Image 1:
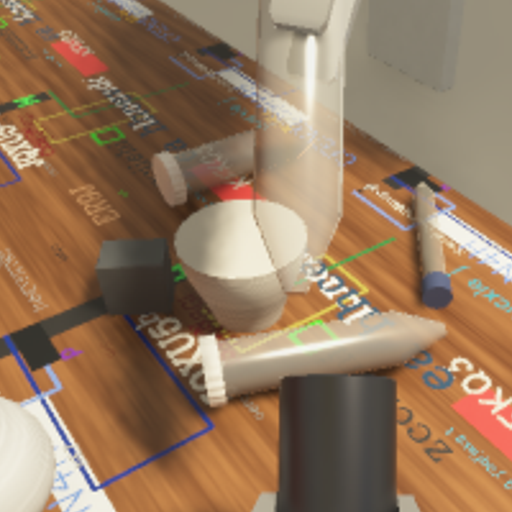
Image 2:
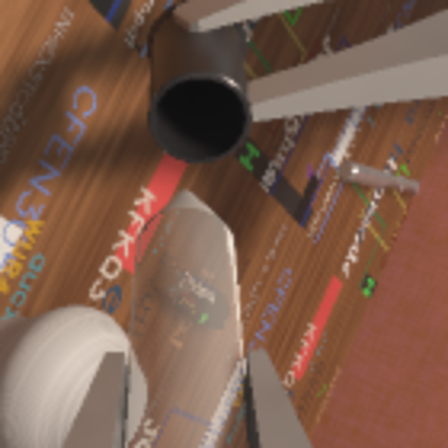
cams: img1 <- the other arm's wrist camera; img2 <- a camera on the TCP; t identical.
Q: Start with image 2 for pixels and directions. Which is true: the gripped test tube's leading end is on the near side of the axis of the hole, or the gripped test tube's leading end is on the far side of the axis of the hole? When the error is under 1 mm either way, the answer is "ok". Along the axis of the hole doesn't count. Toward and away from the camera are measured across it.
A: Far side
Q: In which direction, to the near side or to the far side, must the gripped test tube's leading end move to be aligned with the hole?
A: Near side
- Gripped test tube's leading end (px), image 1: x=295, y=293
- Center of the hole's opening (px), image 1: x=338, y=378
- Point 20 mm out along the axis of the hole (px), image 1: x=339, y=281
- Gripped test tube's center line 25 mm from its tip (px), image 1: x=297, y=179
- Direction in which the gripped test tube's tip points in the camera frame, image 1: [-0.02, 0.99, -0.13]
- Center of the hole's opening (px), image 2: x=199, y=119
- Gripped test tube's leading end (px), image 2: x=184, y=200
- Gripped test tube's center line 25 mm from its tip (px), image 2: x=185, y=273
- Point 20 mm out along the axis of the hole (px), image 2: x=201, y=165
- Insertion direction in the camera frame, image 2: [-0.01, -0.51, 0.86]
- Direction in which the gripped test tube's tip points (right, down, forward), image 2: [-0.01, -0.51, 0.86]
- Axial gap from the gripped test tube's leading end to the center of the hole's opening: 0.0181 m
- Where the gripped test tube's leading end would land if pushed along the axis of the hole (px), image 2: x=184, y=156
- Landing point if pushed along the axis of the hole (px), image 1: x=293, y=379
